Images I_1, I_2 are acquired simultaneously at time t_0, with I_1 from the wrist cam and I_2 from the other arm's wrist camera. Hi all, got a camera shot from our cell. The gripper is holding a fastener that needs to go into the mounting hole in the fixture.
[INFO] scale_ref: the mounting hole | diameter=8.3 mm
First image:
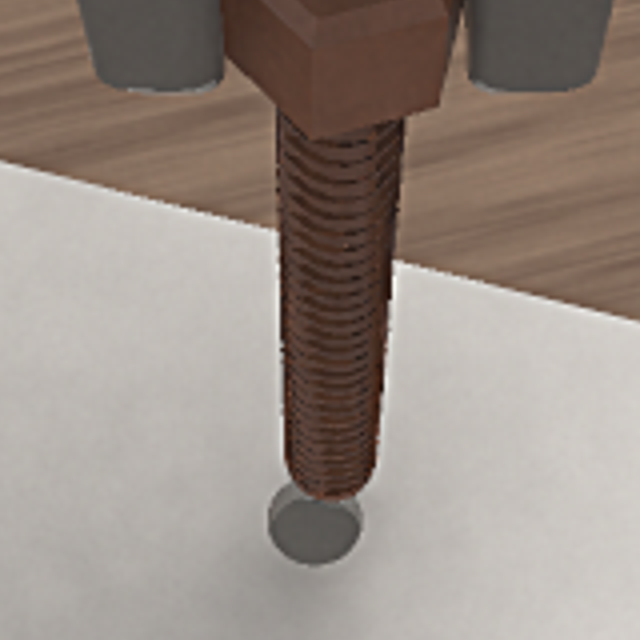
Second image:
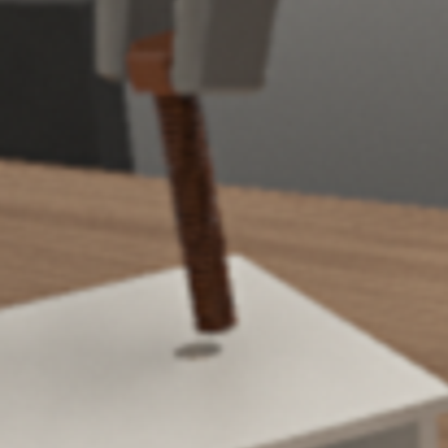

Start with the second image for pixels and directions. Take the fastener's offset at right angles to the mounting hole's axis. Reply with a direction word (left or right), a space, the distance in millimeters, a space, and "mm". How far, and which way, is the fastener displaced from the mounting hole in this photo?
right 3.5 mm
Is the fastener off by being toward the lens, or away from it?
Away from the lens, 0.7 mm.
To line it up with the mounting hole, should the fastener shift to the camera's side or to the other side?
the camera's side
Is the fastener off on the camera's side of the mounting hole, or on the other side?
the other side
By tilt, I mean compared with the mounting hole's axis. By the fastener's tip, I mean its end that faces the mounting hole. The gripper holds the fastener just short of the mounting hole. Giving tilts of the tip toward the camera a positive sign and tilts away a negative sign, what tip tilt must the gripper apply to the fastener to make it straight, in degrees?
+4°
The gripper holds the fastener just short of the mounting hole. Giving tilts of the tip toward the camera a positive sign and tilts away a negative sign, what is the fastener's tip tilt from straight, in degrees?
-4°
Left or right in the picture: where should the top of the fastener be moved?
Right
